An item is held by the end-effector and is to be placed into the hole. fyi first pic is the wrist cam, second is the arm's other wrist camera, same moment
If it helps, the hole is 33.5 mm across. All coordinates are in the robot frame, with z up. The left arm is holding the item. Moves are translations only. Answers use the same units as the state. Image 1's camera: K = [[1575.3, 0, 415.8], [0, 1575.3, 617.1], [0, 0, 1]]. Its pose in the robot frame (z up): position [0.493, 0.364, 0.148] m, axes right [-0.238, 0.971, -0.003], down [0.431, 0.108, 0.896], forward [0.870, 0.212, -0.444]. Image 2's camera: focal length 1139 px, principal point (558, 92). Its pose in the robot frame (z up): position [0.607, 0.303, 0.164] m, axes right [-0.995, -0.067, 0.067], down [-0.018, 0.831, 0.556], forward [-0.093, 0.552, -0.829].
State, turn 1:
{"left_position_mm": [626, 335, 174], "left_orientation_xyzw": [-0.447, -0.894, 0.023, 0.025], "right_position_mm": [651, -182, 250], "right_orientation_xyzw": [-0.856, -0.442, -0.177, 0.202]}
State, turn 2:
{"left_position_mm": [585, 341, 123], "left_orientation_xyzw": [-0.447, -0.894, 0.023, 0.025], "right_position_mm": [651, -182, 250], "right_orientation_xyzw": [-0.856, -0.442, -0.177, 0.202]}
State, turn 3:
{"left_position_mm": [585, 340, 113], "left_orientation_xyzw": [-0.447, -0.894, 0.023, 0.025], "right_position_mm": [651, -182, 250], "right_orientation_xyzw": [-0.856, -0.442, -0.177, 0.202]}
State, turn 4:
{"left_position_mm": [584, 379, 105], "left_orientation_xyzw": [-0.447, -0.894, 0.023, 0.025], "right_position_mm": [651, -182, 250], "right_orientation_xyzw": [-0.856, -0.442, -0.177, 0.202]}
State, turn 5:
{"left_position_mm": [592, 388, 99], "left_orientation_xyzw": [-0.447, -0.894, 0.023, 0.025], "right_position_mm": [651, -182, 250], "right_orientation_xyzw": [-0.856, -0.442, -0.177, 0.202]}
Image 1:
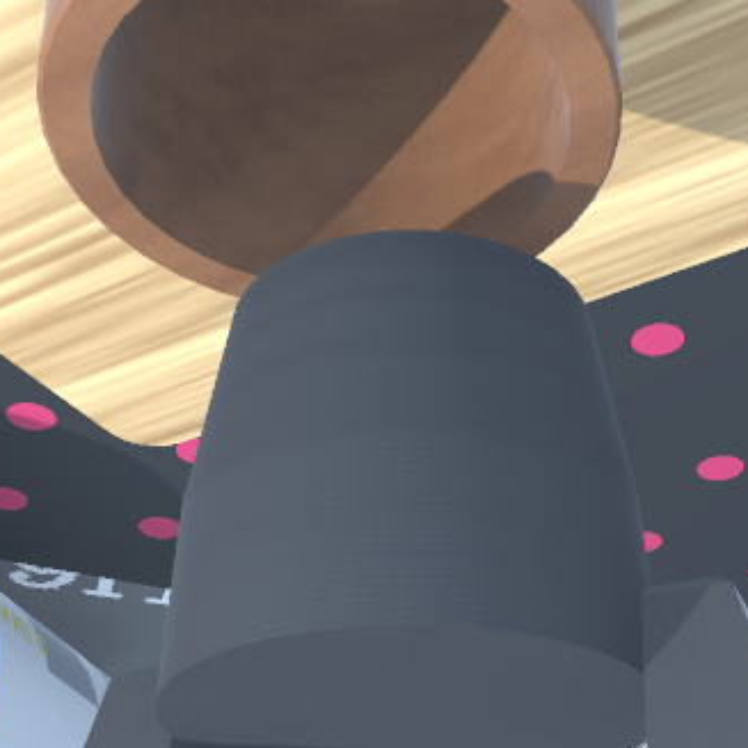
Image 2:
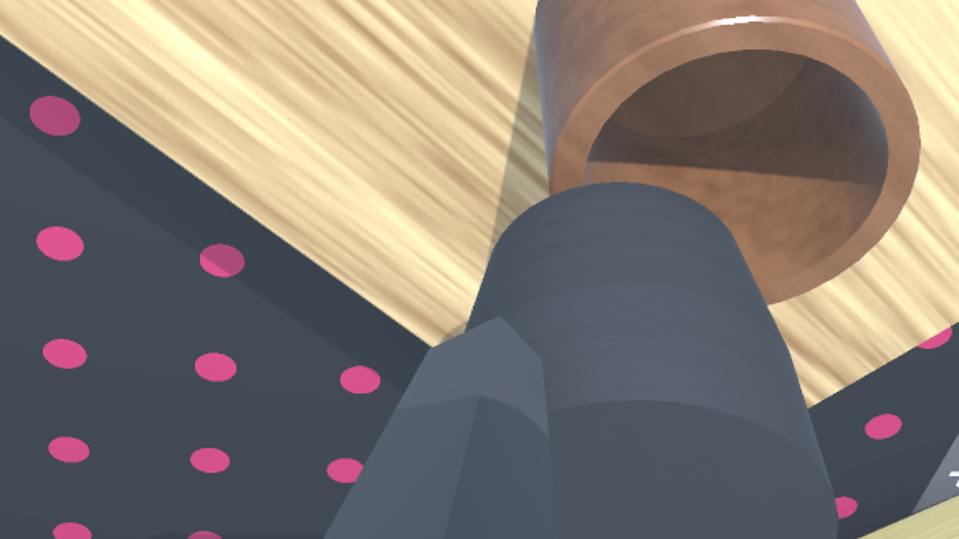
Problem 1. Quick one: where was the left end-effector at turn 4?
[584, 379, 105]

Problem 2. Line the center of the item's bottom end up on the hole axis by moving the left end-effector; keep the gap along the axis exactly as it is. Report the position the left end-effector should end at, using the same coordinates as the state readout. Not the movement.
[579, 379, 99]

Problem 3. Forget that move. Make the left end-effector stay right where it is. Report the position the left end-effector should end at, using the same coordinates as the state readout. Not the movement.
[592, 388, 99]
